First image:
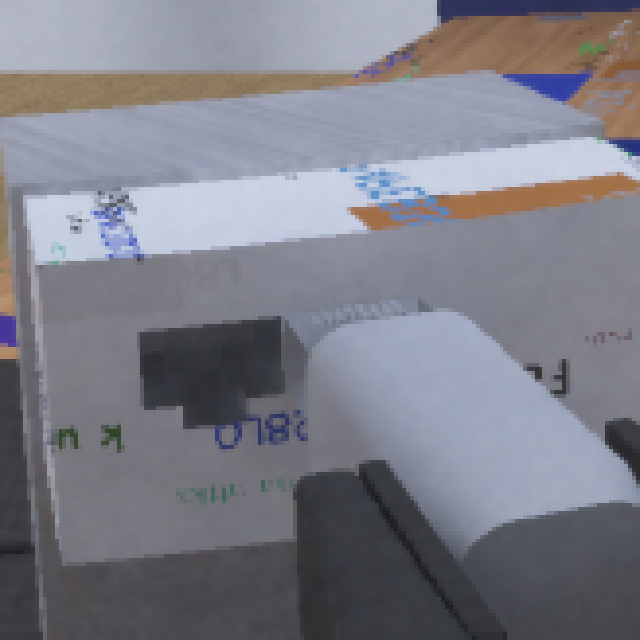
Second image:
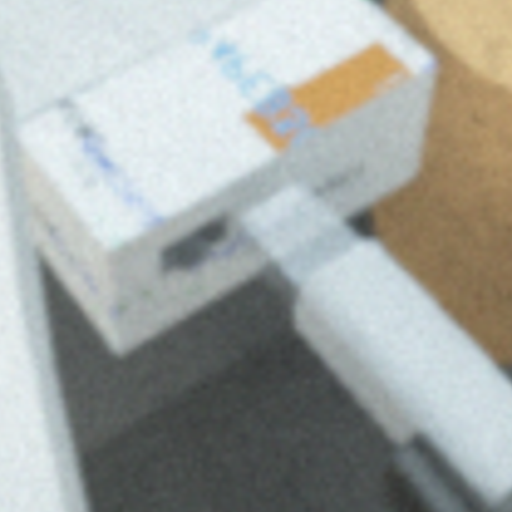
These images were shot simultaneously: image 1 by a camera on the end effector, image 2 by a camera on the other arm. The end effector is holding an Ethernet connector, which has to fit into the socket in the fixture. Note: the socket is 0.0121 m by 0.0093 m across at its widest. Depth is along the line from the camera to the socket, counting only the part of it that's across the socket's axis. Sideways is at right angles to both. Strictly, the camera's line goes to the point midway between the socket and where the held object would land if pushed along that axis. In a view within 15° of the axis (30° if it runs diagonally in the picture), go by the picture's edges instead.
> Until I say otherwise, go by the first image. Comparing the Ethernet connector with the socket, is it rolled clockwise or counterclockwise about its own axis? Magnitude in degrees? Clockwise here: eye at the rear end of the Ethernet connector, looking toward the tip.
0 deg
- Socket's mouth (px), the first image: [212, 363]
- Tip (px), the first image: [352, 342]
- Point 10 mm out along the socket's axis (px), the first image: [231, 402]
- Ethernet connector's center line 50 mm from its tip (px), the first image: [550, 590]
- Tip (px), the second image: [268, 210]
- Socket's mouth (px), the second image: [194, 243]
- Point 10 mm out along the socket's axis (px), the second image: [236, 292]
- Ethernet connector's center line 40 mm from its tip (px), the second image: [457, 418]
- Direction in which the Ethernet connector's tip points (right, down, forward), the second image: [-0.56, -0.60, 0.57]
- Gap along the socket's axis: 2.1 mm
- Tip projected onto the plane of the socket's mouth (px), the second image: [260, 200]
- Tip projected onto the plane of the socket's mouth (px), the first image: [346, 335]
